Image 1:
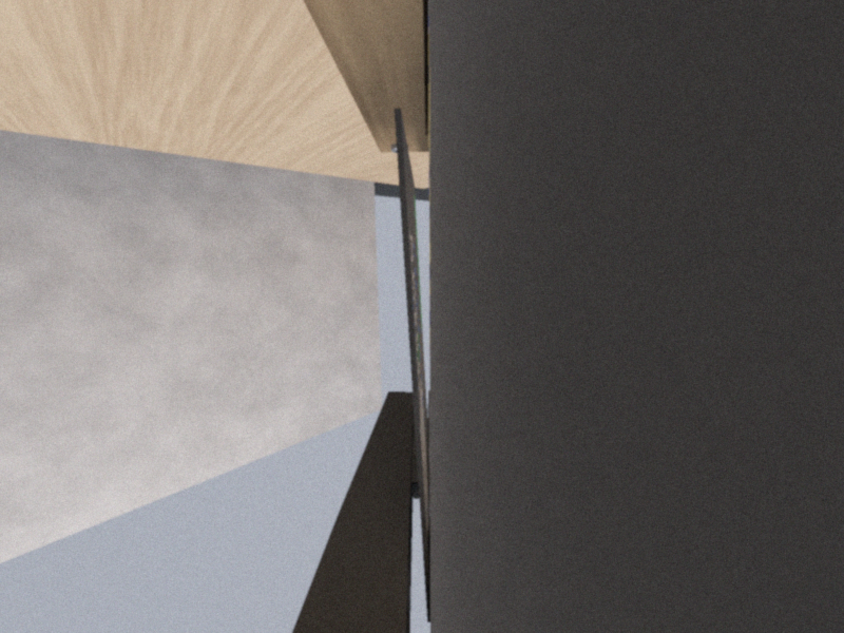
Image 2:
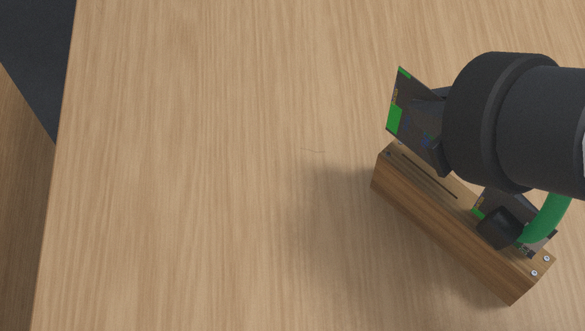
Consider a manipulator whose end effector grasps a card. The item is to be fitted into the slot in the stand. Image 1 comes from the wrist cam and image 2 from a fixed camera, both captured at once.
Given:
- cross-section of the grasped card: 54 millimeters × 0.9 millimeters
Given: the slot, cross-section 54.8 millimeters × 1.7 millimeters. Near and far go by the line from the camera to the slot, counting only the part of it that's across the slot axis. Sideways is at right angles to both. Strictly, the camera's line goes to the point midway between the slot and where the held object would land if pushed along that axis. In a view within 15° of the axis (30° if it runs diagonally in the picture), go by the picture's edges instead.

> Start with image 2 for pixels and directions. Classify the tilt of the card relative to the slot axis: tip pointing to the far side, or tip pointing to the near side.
far side

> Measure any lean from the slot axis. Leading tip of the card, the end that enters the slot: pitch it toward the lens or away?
Toward the lens

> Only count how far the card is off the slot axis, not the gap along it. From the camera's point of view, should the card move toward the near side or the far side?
Toward the near side.

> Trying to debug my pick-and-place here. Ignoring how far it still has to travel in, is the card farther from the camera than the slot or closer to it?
Farther

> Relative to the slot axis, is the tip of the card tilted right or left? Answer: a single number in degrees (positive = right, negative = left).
1

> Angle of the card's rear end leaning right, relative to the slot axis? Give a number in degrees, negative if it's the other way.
-1

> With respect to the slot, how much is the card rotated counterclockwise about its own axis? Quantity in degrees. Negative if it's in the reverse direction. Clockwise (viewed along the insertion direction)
0

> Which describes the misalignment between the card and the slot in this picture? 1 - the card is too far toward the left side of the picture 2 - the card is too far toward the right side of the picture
1

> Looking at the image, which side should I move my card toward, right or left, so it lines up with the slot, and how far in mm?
Right, 19 mm

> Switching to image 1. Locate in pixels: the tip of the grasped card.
(408, 160)

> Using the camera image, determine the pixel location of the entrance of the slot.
(430, 71)

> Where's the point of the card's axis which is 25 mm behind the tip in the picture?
(415, 277)

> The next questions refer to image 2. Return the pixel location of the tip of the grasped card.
(411, 150)

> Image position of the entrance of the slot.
(429, 175)

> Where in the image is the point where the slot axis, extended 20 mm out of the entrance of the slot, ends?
(434, 163)

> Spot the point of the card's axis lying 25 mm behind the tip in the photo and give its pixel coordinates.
(416, 134)

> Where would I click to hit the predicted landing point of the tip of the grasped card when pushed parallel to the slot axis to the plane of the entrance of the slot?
(410, 154)

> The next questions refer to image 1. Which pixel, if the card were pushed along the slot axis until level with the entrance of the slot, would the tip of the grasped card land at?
(407, 128)
